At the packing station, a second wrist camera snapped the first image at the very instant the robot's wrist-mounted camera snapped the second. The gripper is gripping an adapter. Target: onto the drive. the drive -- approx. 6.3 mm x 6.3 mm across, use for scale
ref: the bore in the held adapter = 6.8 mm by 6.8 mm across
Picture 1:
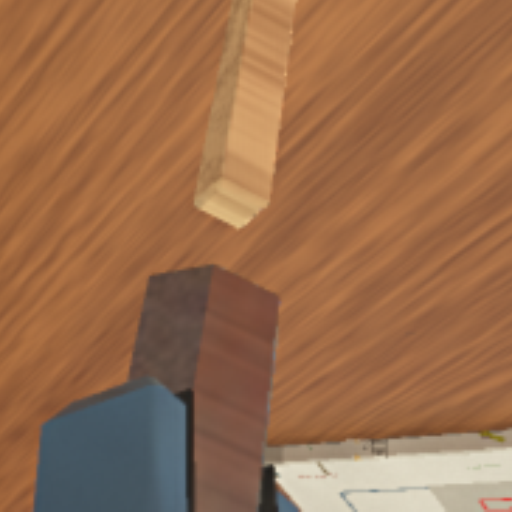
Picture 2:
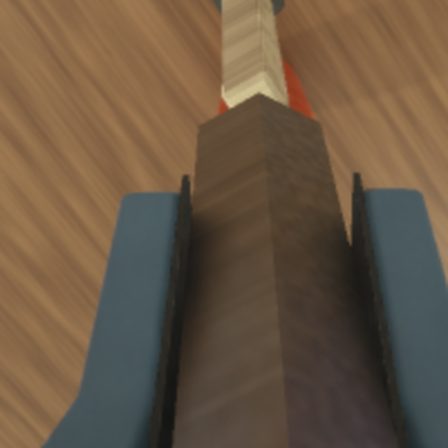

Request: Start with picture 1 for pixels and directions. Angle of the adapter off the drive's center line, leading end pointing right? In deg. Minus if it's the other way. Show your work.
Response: Leading end at (214, 304)
10 mm back along its center line: (198, 405)
If it were straight, that would be at (197, 405)
The difference has a component of 0.5 px right
At about 10.79 px/mm, that's 0.5 / 10.79 = 0.0 mm
Its tail end leans asin(0.0 / 10) = 0° that way
So: 0
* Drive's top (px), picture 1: (230, 208)
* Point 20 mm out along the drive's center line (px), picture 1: (200, 395)
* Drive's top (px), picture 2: (256, 105)
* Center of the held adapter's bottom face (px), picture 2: (259, 154)
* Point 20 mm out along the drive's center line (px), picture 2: (264, 208)
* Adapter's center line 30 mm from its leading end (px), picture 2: (278, 406)
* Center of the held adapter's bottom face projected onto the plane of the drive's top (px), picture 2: (255, 104)
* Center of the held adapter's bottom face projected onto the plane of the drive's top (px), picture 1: (229, 208)
